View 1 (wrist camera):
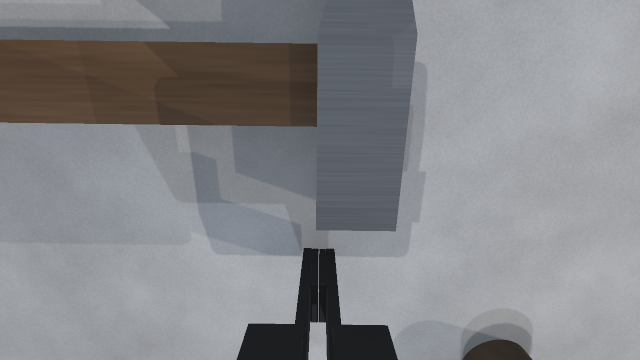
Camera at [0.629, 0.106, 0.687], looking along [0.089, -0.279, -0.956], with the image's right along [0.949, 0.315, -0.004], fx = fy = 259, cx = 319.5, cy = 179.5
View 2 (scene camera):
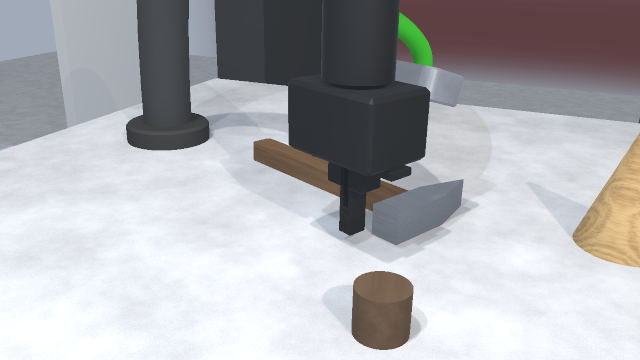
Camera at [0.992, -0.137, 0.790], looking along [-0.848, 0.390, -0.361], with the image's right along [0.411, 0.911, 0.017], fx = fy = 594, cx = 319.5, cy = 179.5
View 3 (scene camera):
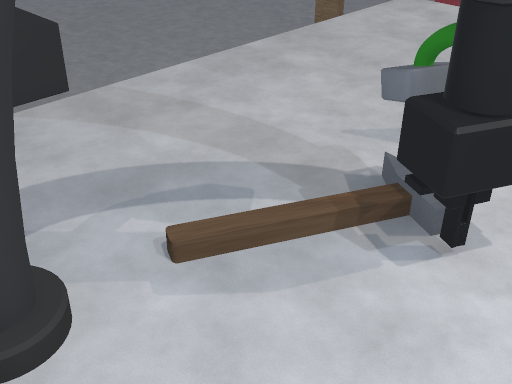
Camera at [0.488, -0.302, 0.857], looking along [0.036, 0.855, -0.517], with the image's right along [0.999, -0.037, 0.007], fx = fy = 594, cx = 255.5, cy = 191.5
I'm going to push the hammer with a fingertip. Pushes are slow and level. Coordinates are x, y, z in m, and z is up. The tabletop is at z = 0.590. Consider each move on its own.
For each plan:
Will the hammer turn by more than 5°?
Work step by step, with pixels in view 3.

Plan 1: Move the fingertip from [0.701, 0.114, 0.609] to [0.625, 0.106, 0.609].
Center of mass: [404, 197]
Path: [492, 184] to [404, 190]
The line of the push goes through the center of mass.
That leaves almost no lever to turn it.
Answer: No

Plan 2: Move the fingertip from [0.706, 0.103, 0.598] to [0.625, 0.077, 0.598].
Center of mass: [404, 197]
Path: [500, 202] to [411, 221]
Looking along the push, its line passes 0.027 m left of the center of mass.
Pushing on the left turns it clockwise.
Answer: Yes

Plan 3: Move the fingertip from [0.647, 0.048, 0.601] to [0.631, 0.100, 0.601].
Center of mass: [404, 197]
Path: [452, 240] to [411, 203]
Looking along the push, its line passes 0.002 m right of the center of mass.
That leaves almost no lever to turn it.
Answer: No
